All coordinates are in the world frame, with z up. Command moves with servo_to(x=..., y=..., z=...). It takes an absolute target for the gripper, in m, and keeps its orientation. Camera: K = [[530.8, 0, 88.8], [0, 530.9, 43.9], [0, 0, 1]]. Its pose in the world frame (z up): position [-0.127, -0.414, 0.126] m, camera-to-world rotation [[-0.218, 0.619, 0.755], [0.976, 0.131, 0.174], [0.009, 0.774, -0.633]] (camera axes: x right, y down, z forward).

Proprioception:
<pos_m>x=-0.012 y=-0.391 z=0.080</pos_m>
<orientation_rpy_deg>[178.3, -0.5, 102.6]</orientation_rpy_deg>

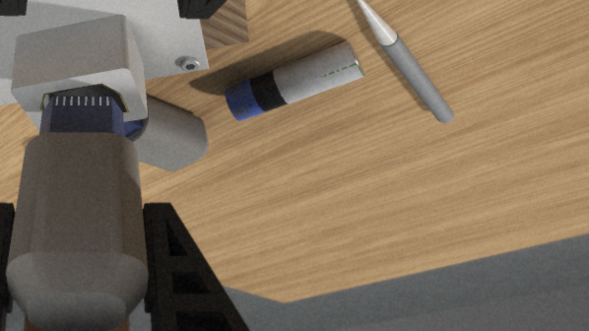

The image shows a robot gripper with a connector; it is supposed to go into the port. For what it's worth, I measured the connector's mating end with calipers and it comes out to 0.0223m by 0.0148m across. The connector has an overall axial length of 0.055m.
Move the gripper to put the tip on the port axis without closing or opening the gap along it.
servo_to(x=-0.011, y=-0.391, z=0.080)
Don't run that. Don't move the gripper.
servo_to(x=-0.012, y=-0.391, z=0.080)
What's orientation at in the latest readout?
[178.3, -0.5, 102.6]
